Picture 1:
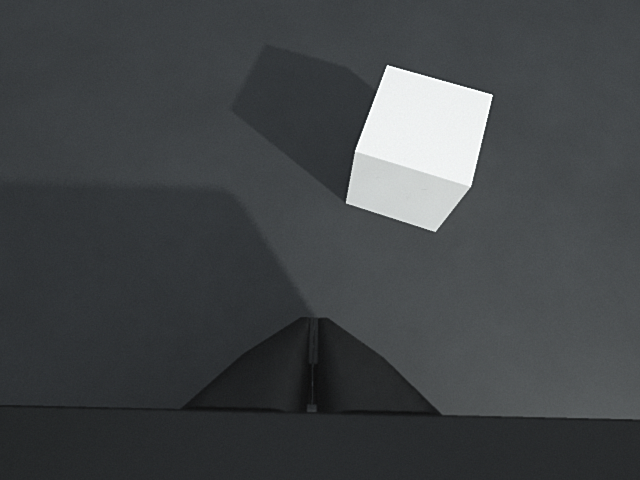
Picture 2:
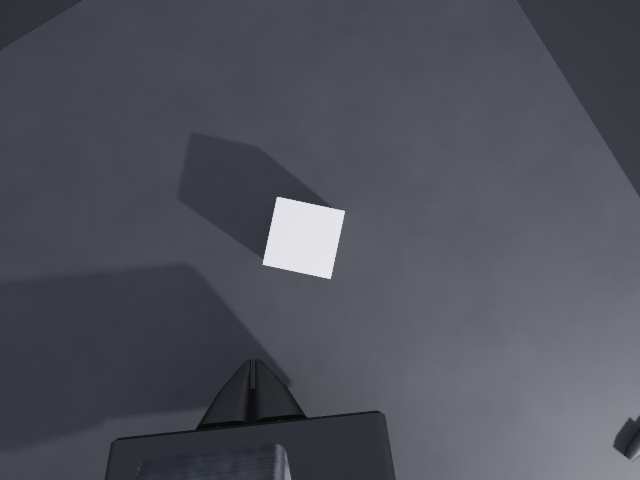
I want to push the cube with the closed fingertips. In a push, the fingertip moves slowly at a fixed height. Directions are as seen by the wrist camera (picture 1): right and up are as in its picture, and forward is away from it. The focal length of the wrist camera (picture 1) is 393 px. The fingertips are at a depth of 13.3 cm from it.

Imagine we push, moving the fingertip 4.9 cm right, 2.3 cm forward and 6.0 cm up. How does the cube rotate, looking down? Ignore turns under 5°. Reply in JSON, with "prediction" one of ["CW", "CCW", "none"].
{"prediction": "CCW"}

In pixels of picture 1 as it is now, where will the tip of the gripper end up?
[437, 172]

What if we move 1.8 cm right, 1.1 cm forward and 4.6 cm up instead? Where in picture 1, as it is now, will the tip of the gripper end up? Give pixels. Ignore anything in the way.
[364, 202]

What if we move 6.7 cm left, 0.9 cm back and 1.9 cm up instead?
[98, 282]

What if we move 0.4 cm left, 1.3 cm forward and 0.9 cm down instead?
[303, 353]
